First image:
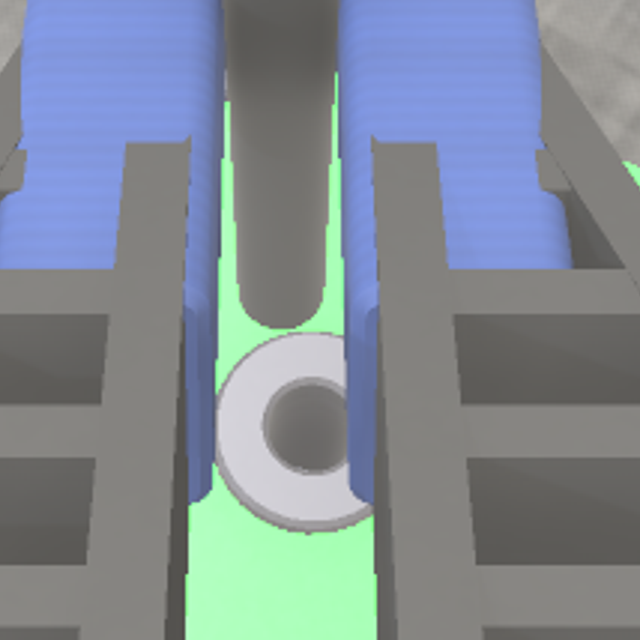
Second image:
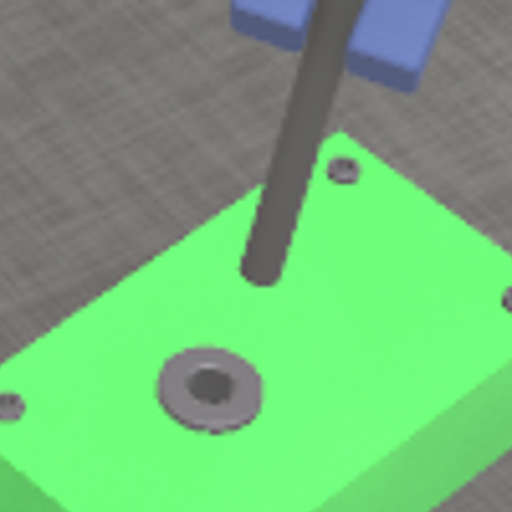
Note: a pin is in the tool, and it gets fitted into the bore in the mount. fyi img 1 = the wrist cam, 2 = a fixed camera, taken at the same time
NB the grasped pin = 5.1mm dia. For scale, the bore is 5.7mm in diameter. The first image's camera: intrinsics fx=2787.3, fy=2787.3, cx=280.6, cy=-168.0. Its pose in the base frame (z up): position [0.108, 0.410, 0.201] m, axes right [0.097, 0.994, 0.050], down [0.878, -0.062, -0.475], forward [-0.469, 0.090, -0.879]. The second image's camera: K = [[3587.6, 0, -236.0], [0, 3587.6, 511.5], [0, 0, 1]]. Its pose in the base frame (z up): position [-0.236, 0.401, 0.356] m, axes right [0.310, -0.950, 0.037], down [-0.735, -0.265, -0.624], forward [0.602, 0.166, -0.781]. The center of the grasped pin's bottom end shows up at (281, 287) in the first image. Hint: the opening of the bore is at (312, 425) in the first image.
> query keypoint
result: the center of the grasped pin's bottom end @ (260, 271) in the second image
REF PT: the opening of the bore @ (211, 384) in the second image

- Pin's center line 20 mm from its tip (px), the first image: (281, 174)
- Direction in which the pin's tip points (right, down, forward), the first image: [0.00, 0.44, 0.90]
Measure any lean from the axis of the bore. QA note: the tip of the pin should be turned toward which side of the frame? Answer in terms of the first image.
Left
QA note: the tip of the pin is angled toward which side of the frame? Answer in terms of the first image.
Right
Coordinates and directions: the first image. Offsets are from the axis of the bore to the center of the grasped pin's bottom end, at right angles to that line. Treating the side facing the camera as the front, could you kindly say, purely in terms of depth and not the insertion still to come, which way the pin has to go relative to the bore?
Toward the front
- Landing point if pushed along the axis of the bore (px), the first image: (263, 405)
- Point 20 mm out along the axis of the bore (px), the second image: (234, 273)
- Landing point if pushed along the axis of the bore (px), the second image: (232, 399)
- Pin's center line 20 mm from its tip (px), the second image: (296, 150)
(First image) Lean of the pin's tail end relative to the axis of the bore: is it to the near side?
Yes
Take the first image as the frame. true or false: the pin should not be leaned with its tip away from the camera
true
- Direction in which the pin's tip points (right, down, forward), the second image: [-0.10, 0.64, 0.76]
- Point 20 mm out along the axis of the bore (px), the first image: (333, 327)
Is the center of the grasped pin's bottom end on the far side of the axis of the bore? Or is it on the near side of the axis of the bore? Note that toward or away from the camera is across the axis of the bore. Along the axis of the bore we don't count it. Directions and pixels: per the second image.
Near side
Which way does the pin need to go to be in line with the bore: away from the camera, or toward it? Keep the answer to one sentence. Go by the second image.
It needs to go away from the camera.
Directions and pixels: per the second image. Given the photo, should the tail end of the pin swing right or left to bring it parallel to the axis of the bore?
Left
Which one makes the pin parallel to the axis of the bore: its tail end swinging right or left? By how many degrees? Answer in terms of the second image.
3° left
